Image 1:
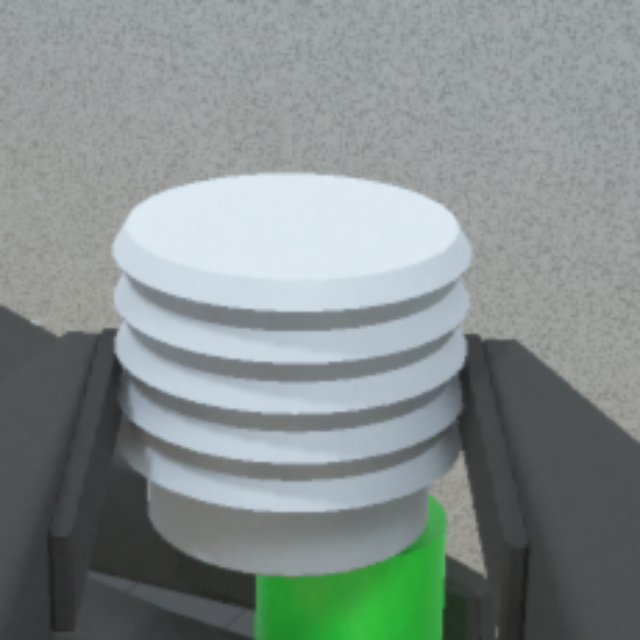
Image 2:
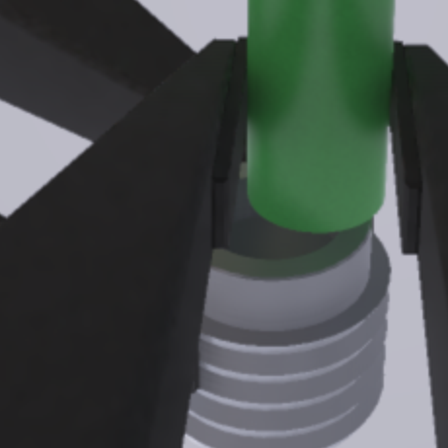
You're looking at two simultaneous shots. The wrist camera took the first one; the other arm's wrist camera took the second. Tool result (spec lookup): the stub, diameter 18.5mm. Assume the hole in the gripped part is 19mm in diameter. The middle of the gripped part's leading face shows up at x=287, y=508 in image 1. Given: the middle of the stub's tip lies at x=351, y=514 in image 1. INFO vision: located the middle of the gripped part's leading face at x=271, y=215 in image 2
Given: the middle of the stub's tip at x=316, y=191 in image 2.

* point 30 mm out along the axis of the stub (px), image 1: x=359, y=220
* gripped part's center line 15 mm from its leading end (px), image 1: x=289, y=364
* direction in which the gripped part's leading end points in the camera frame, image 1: [0.00, 0.94, 0.33]
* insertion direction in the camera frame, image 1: [0.00, 0.95, 0.32]
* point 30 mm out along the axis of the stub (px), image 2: x=312, y=366
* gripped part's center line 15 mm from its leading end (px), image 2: x=270, y=305
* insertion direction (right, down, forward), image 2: [0.02, -0.91, -0.42]
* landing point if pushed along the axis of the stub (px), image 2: x=271, y=204
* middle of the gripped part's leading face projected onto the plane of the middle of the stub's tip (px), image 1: x=287, y=525
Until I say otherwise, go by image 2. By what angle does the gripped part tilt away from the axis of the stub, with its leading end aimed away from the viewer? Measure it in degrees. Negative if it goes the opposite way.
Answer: 0
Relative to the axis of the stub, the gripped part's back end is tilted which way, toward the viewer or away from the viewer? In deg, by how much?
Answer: 0°
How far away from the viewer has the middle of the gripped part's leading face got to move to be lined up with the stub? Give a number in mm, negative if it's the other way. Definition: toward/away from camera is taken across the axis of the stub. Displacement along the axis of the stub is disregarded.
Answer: +3.1
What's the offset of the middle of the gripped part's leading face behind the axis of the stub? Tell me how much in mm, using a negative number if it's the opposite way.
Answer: -3.1
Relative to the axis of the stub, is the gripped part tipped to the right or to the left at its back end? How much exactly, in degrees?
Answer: 0°
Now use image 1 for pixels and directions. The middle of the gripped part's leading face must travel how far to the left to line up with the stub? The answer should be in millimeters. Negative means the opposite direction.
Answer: -6.1
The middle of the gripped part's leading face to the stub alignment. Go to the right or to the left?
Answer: right
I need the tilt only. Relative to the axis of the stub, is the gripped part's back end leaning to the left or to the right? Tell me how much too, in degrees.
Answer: 0°
